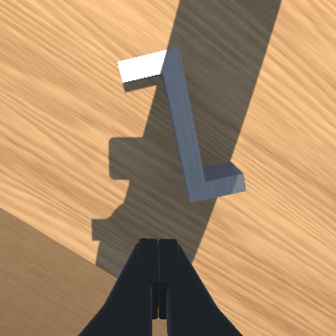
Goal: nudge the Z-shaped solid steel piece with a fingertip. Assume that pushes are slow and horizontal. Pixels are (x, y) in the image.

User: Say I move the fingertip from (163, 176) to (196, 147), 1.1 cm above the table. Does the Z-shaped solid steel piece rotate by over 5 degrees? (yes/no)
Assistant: yes
